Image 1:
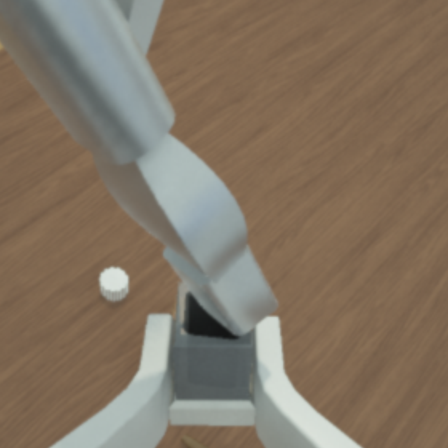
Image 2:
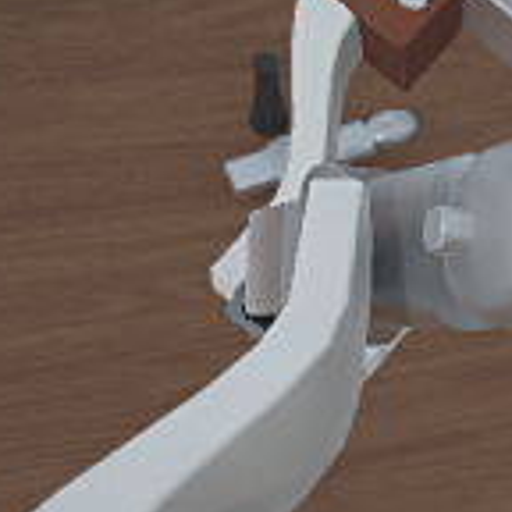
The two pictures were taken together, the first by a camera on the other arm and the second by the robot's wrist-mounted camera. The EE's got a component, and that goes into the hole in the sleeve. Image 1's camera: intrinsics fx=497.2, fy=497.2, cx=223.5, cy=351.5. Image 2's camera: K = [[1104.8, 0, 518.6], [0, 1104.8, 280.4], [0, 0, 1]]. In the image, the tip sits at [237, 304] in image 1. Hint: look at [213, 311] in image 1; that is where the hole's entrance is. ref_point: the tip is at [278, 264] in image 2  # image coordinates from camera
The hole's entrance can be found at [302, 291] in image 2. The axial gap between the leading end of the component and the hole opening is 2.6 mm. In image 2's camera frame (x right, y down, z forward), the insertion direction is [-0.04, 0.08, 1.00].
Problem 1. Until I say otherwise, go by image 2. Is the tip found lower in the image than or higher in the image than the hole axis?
Higher
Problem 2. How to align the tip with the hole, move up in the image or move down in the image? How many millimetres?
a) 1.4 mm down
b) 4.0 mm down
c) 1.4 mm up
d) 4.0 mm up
b
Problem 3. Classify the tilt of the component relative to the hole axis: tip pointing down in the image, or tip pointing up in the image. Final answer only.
Up
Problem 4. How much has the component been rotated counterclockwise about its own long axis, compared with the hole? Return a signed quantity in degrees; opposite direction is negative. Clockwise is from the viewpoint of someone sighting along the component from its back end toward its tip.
+37
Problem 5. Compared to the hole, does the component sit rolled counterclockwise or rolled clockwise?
Counterclockwise
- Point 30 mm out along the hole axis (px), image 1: [213, 172]
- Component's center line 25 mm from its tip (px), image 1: [184, 222]
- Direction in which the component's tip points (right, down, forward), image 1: [0.37, 0.46, 0.81]
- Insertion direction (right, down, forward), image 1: [-0.02, 0.72, 0.70]
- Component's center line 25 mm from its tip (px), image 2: [335, 257]
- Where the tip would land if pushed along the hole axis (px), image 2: [281, 265]
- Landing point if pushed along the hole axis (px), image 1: [237, 314]
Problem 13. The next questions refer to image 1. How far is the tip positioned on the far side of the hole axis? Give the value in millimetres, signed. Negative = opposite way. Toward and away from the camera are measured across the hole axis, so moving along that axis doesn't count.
-0.9
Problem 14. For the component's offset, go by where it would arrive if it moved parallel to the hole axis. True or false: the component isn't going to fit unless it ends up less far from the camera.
False
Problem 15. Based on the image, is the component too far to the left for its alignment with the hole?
No
